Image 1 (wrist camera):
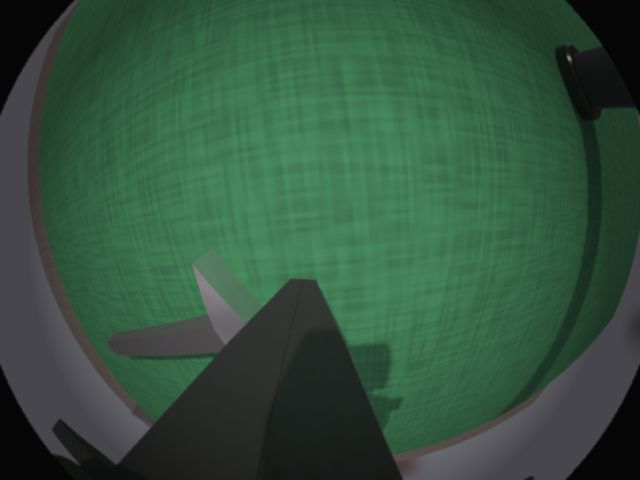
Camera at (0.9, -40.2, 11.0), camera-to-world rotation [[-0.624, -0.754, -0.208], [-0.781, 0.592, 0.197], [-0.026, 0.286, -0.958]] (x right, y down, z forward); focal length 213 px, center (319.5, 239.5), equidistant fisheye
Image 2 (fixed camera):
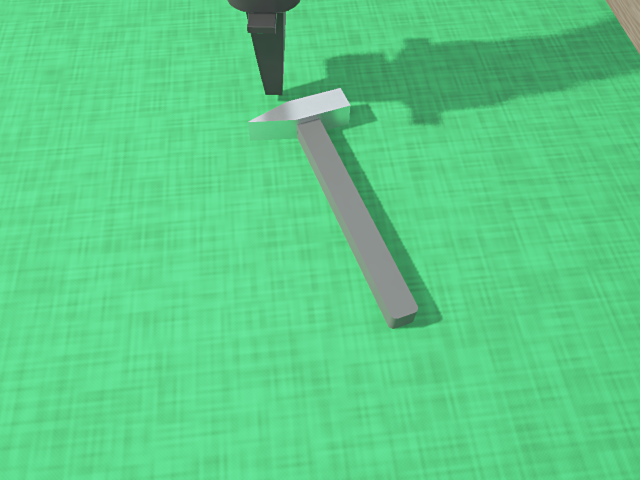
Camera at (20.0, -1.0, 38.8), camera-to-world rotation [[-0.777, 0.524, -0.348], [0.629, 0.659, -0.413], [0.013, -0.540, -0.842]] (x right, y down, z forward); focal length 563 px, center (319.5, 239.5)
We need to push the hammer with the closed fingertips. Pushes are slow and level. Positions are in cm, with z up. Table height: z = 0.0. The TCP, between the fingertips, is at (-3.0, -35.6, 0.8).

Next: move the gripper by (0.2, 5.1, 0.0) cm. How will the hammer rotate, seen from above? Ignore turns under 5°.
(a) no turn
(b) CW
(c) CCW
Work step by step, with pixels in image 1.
The push goes from (303, 290) to (242, 327).
In image 1, it goes mostly left.
The center of mass is at (230, 335).
The push's line passes through the center of mass.
Pushing left, through the center of mass, slides it with almost no turn.
Answer: a

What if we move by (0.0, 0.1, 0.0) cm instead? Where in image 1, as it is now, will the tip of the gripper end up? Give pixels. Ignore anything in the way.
(302, 291)

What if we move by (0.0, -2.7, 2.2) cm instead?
(347, 282)

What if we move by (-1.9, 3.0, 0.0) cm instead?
(287, 334)

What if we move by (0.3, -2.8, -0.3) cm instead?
(341, 255)
